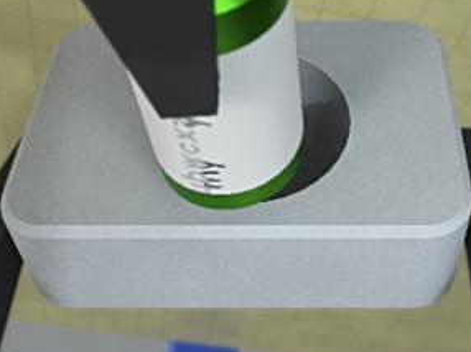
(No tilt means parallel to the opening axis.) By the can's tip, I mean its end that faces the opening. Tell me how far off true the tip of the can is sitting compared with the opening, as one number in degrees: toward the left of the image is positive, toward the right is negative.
-3°

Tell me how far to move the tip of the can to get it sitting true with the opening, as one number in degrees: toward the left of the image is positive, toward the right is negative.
3°

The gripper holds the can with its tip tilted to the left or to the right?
The tip is tilted to the right.

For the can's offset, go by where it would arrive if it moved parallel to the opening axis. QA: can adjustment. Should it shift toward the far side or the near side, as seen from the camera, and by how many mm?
Far side, 6.6 mm

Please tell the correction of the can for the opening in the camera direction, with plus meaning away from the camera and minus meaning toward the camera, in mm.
+6.6 mm

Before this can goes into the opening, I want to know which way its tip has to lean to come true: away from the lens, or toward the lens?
Toward the lens

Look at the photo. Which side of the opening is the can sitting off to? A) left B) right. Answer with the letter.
A

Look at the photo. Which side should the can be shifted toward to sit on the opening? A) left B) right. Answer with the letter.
B

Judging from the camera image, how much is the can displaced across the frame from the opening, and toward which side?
3.3 mm toward the left
